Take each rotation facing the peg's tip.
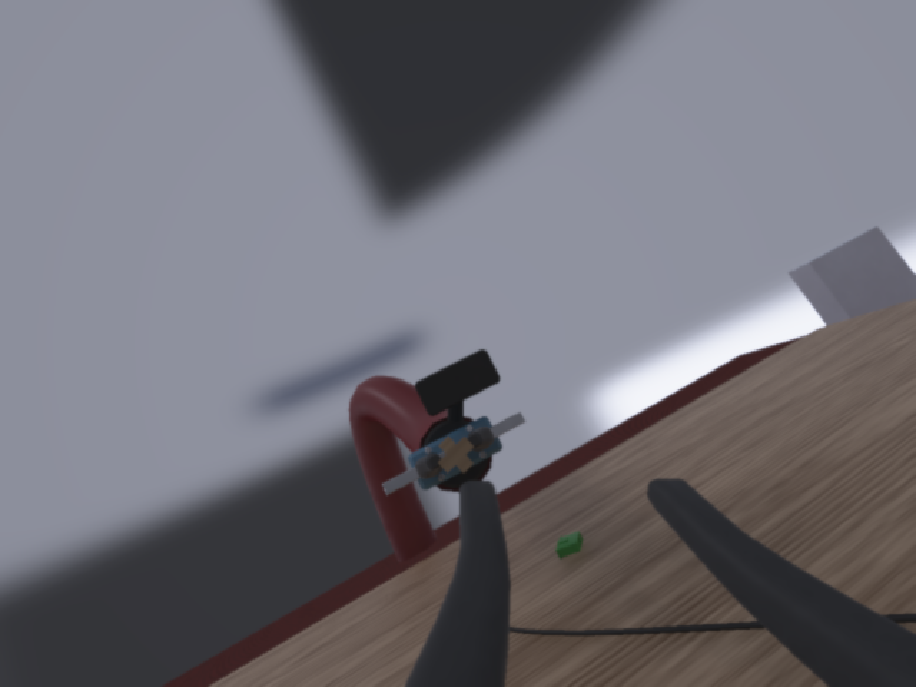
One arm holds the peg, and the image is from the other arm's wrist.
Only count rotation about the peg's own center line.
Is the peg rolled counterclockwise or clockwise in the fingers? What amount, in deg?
Counterclockwise, 16°
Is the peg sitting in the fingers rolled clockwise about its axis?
No
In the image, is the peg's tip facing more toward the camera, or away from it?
Toward
